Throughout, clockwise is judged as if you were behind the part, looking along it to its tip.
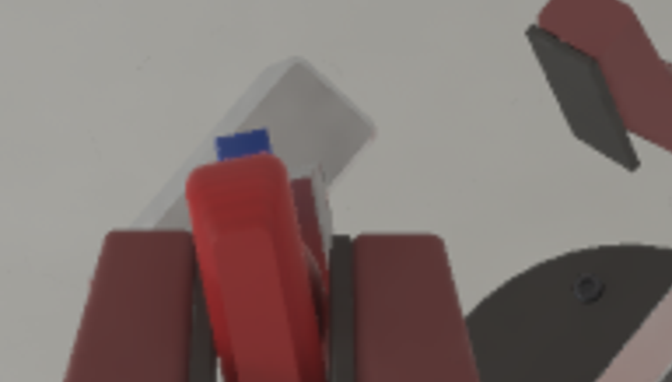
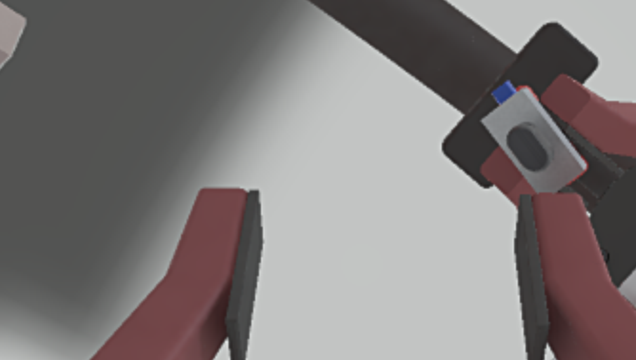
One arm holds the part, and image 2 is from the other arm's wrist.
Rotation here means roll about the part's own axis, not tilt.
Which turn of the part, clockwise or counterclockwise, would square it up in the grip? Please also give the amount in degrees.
12° clockwise
